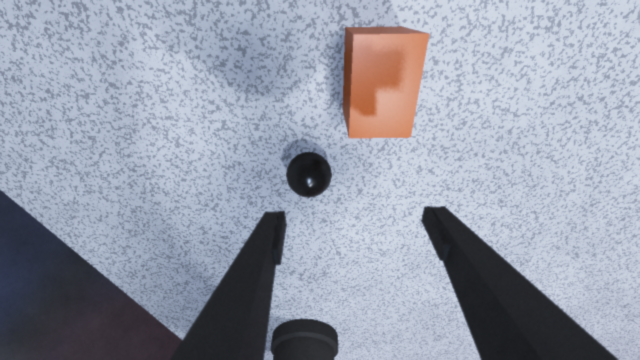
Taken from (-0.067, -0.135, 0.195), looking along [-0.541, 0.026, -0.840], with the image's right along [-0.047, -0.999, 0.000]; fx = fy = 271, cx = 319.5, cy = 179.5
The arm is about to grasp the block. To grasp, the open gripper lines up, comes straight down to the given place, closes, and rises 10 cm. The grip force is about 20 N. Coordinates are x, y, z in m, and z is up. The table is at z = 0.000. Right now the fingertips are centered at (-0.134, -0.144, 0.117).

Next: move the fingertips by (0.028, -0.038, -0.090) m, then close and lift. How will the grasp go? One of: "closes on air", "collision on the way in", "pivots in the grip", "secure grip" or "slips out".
collision on the way in

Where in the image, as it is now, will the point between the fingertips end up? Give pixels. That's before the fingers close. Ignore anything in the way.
(402, 78)
